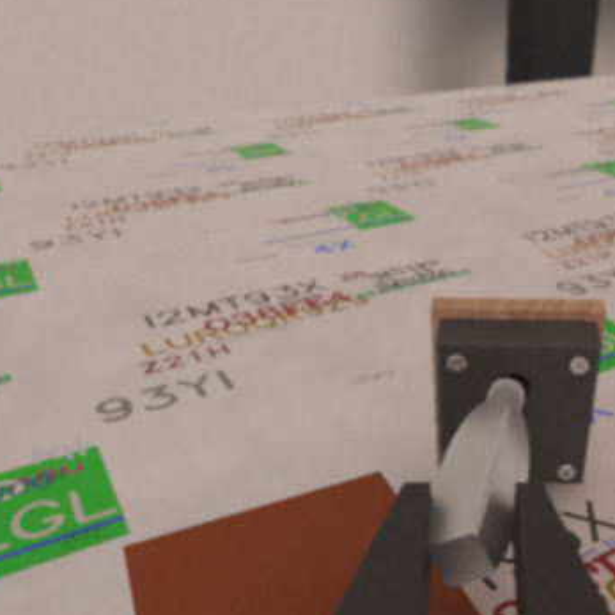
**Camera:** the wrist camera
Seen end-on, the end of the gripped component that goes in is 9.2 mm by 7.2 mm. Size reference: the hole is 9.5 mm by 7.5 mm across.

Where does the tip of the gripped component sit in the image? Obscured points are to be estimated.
[506, 395]

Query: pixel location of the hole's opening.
[512, 390]

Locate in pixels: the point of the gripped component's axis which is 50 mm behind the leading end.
[480, 490]

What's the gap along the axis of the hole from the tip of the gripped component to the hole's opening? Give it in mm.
9.6 mm

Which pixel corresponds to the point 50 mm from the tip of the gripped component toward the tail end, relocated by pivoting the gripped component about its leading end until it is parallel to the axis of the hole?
[507, 521]

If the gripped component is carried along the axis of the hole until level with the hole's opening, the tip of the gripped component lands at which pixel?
[506, 377]

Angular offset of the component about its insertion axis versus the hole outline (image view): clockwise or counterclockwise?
counterclockwise

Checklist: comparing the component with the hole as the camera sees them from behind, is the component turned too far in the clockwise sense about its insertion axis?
No

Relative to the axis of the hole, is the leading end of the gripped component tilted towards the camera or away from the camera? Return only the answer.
Away

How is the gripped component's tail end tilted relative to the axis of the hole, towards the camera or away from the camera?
Towards

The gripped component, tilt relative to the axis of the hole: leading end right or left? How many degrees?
Right, 6°

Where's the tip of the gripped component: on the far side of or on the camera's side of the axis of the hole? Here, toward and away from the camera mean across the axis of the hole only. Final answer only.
Camera's side

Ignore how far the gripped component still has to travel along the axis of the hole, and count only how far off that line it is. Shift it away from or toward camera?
Away
